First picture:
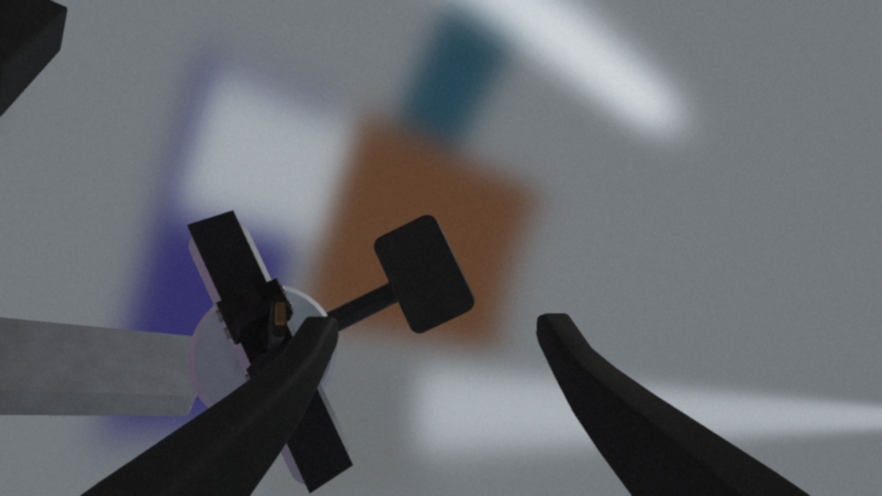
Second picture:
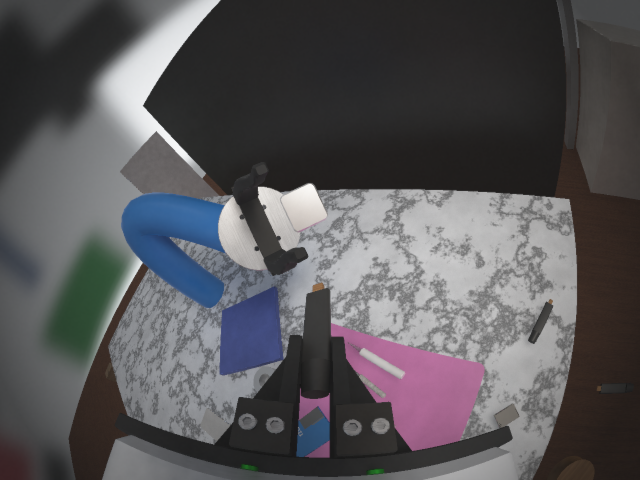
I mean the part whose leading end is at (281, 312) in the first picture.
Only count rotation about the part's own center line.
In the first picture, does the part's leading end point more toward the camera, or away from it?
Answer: toward

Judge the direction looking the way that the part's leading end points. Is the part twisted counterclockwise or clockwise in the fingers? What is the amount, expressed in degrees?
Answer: 24° counterclockwise
